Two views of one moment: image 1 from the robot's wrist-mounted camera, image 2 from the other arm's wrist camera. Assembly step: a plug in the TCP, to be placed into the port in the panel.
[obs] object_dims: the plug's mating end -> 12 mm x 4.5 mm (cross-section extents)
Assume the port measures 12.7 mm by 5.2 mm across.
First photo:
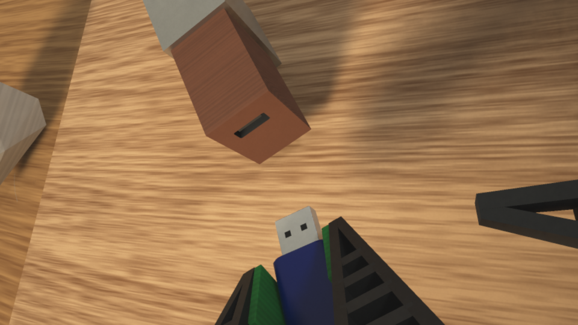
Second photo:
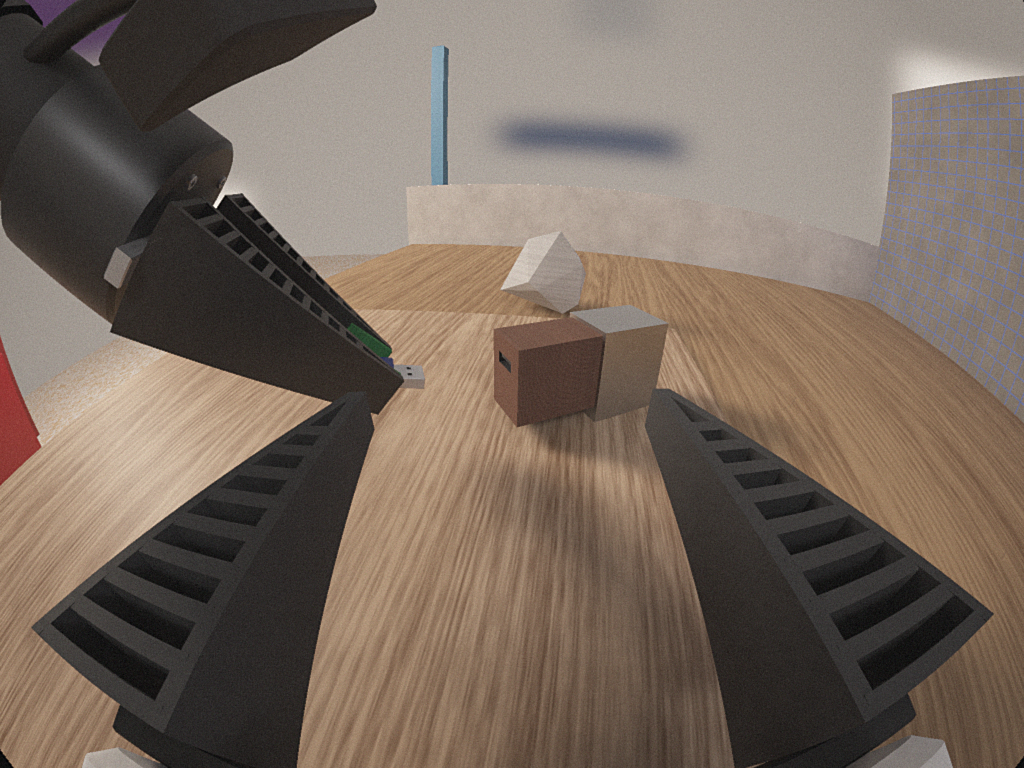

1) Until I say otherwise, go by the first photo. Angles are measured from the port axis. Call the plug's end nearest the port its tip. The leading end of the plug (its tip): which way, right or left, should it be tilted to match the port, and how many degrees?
Left, 10.2°
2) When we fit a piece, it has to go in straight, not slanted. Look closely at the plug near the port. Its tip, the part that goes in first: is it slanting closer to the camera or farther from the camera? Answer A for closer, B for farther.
B
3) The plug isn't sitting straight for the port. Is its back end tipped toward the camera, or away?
Toward
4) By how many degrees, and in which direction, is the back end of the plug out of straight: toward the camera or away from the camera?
9.0°, toward the camera
